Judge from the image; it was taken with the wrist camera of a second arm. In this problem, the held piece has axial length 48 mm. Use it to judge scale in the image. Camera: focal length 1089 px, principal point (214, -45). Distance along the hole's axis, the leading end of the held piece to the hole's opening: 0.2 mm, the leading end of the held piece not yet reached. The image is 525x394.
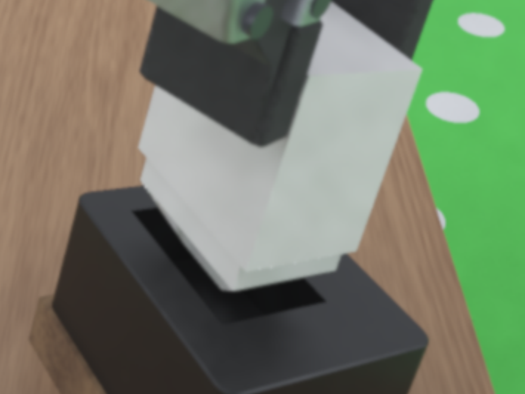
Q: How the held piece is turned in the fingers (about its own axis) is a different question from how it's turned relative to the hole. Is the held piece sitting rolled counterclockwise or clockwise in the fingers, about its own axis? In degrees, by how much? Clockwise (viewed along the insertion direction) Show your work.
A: Across its tip, its midline runs from (202, 266) to (243, 259)
Square in the fingers, that would run from (208, 271) to (237, 254)
So it's rolled about 20° clockwise
Answer: 20° clockwise
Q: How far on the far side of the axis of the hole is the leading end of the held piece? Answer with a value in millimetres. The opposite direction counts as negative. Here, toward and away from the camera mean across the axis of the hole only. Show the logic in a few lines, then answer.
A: Tip at (223, 262), hole at (226, 255)
Gap along the axis ≈ 0.2 mm
Pushed straight in, it lands at (222, 263)
Its miss has a component of 8.9 px toward the camera
Scale that way ≈ 3.21 px/mm
Offset = 8.9 / 3.21 = 2.8 mm
Answer: -2.8
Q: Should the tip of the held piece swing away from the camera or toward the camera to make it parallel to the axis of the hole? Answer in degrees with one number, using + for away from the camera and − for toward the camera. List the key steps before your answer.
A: If it were straight, the held piece would be seen about 56° from end-on
It's seen about 56° from end-on
Its back end leans 56 - 56 = 0°
Answer: 0
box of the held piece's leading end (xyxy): [184, 237, 262, 289]
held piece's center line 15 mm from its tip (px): (245, 191)
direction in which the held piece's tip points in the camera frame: [-0.26, 0.91, 0.33]
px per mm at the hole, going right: 5.6
